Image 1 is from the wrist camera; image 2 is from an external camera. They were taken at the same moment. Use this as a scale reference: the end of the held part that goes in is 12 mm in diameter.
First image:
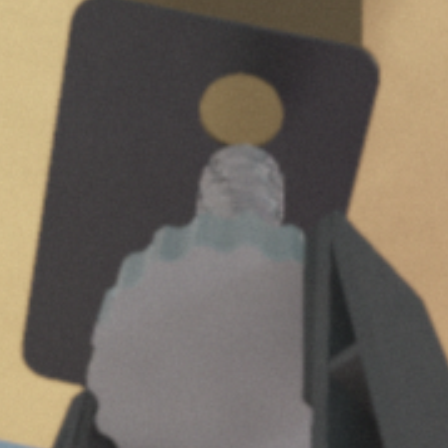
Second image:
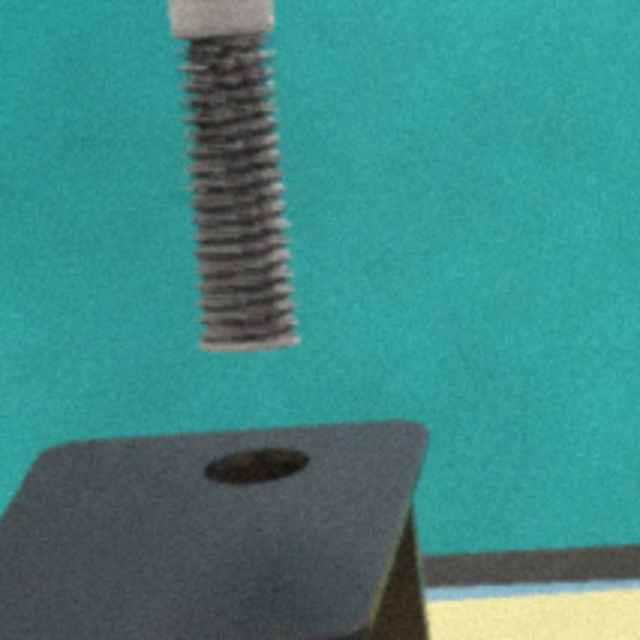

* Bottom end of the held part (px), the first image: [241, 182]
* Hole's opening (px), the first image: [241, 113]
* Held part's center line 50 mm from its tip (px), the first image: [233, 301]
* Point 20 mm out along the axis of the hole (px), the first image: [230, 169]
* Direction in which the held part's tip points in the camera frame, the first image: [0.08, -0.21, 0.97]
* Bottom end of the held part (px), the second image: [250, 346]
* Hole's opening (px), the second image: [256, 466]
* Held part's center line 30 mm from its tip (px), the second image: [227, 86]
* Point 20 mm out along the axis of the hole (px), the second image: [233, 306]
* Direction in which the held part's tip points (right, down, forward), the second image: [0.05, 0.97, 0.25]
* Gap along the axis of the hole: 16 mm
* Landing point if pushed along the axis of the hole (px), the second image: [268, 475]
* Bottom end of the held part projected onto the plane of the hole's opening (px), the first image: [249, 136]

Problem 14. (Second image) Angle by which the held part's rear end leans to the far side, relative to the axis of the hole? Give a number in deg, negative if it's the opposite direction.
11

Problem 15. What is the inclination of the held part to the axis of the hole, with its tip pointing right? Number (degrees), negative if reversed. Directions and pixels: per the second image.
-3

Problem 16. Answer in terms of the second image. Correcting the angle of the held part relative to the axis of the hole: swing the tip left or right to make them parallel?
Right

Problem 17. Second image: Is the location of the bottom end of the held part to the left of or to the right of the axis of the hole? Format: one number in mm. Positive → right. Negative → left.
1

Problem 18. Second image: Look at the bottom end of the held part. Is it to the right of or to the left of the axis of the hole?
Right

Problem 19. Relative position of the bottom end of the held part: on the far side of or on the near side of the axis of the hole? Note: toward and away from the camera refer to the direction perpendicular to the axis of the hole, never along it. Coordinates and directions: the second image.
Near side

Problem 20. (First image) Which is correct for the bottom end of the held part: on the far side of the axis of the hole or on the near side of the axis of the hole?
Far side

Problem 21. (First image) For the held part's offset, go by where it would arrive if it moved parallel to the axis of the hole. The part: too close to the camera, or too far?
Too far
